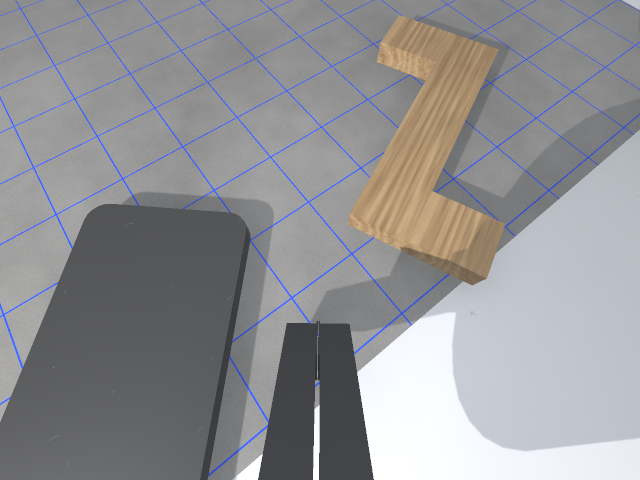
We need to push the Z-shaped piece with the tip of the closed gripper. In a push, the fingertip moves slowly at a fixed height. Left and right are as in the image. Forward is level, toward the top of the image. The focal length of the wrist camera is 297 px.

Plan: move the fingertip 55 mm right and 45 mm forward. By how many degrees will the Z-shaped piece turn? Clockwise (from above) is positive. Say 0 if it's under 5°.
-10

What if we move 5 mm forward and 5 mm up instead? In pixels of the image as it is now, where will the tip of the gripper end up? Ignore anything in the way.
(318, 317)

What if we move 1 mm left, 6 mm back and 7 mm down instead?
(316, 348)

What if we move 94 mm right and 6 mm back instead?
(561, 349)

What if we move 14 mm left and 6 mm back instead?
(282, 348)
